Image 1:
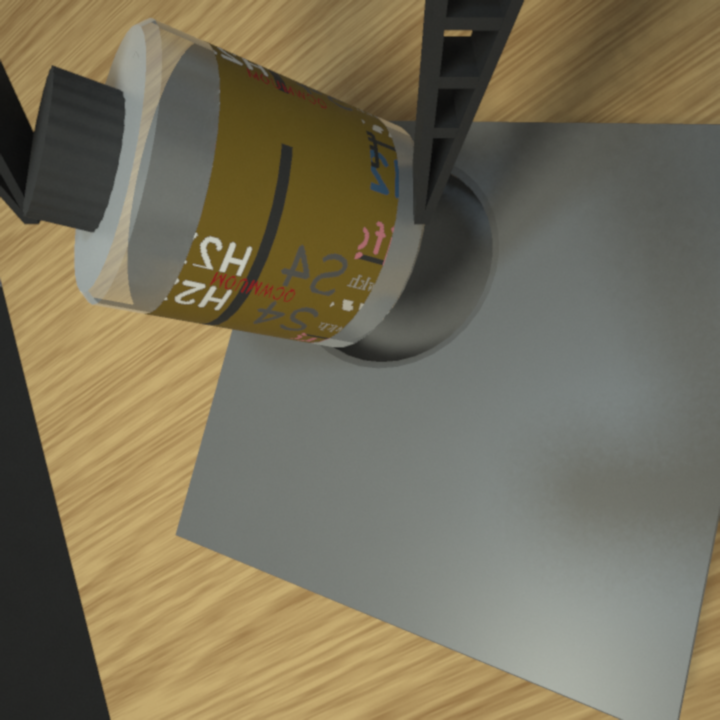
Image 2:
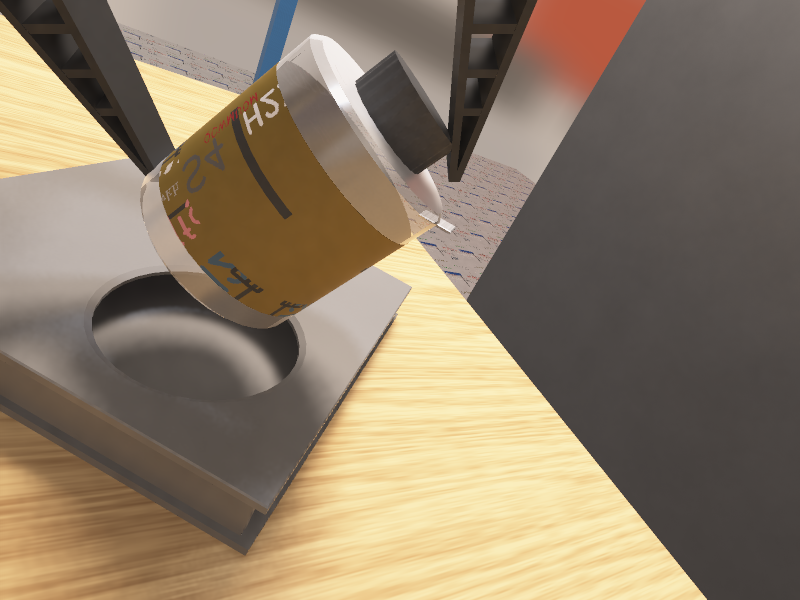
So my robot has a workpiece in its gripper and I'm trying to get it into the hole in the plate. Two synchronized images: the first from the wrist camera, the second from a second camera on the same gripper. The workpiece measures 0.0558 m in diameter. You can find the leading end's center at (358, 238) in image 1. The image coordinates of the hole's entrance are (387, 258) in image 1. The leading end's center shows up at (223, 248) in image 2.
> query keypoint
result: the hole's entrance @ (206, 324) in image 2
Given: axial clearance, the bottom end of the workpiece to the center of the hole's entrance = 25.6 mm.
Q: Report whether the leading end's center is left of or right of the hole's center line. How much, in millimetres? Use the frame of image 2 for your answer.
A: 1.7 mm left
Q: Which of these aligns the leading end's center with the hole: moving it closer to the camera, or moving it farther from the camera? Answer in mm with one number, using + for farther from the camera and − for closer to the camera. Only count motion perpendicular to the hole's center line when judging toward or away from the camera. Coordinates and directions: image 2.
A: -4.4
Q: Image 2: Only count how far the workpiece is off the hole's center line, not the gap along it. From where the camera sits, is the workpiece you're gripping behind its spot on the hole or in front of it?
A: Behind
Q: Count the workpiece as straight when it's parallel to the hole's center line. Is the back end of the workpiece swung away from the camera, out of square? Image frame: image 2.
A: No
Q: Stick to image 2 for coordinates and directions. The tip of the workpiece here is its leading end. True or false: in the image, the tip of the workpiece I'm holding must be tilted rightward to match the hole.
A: True
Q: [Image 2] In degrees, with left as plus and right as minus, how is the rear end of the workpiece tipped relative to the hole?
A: -30°
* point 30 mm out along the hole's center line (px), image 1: (341, 218)
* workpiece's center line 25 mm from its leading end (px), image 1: (267, 211)
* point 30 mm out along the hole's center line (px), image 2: (231, 244)
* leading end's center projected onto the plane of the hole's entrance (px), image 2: (203, 314)
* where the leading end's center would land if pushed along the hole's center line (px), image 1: (395, 270)
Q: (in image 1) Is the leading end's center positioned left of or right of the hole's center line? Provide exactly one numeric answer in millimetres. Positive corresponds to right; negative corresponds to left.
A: 2.5
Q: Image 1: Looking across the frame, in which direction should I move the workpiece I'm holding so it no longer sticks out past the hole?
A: To the left.
